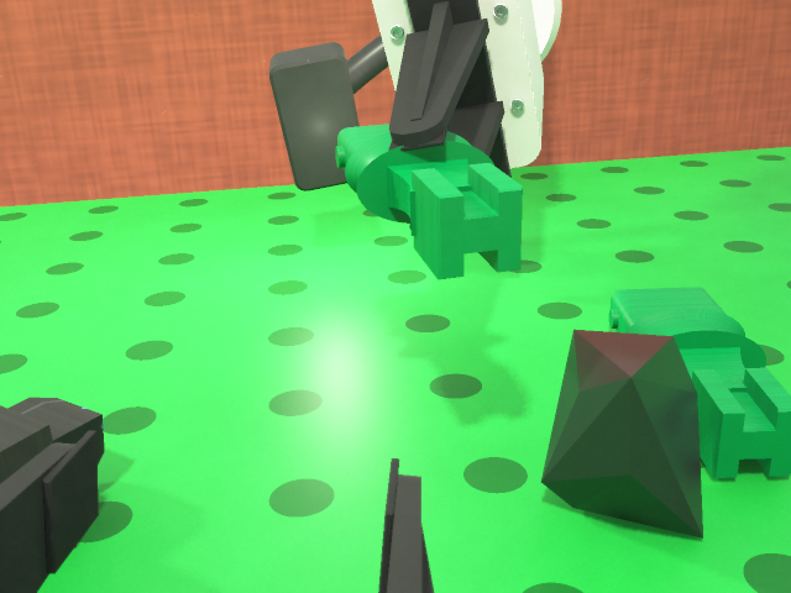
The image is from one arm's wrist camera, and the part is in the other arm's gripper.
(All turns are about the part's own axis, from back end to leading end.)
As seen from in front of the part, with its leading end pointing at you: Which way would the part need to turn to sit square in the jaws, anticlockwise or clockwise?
anticlockwise
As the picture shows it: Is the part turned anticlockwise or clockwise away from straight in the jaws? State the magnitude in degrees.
14.0 degrees clockwise
